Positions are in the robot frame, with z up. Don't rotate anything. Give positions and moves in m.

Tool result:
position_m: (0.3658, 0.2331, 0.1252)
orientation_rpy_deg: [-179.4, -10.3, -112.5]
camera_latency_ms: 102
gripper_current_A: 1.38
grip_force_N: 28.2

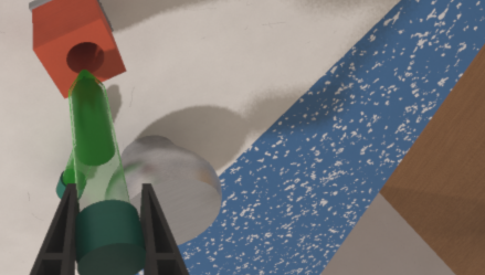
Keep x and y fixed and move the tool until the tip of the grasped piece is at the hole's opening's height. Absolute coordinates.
(0.3658, 0.2331, 0.1239)

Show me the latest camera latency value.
102 ms

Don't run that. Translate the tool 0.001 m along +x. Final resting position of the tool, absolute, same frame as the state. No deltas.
(0.3668, 0.2331, 0.1252)
